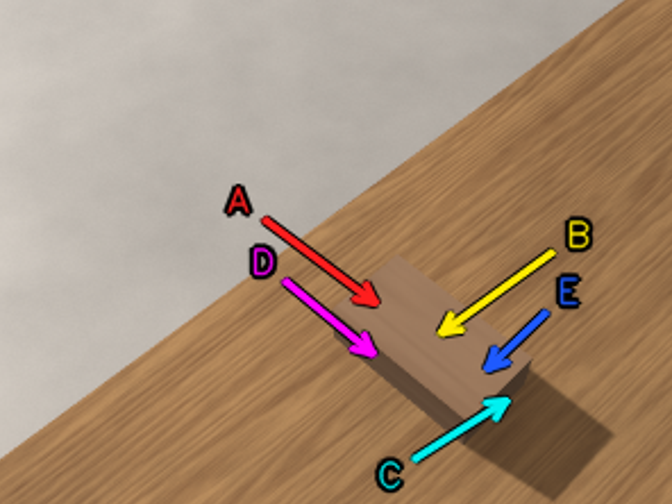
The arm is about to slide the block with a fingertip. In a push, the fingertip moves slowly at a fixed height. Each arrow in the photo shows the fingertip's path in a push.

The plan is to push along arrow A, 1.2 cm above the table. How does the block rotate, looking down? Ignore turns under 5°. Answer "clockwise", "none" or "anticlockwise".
none
